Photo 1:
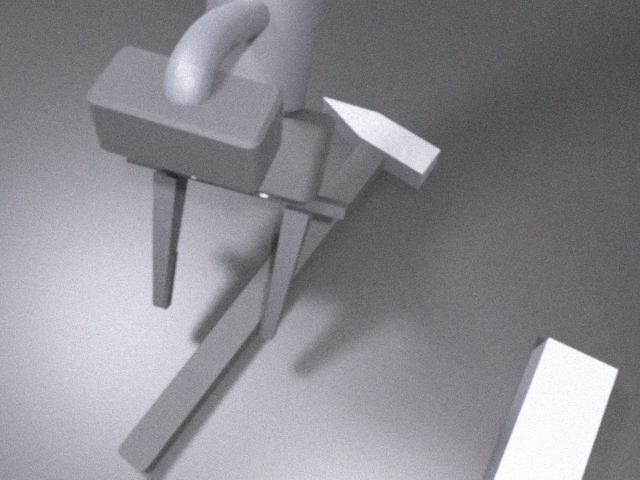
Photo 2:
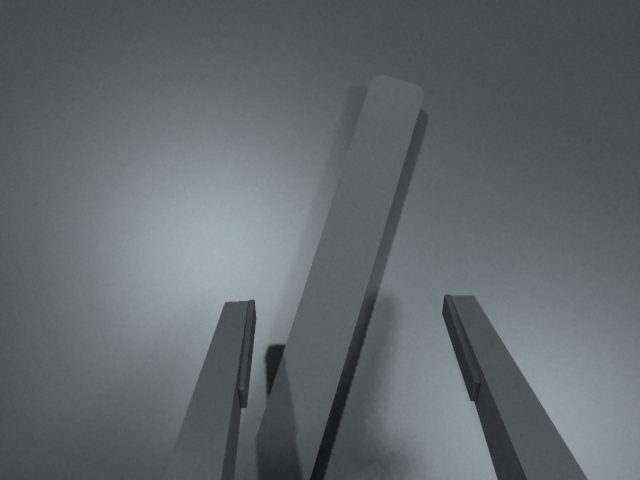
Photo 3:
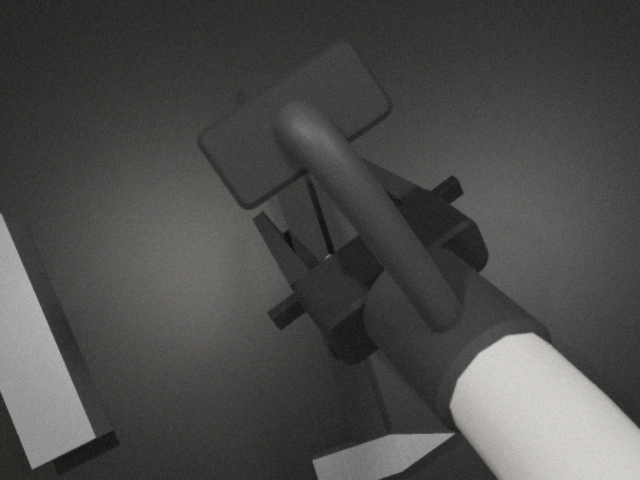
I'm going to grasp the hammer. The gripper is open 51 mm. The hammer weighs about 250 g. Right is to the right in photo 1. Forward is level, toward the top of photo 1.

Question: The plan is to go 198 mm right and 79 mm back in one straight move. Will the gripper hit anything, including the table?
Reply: No.
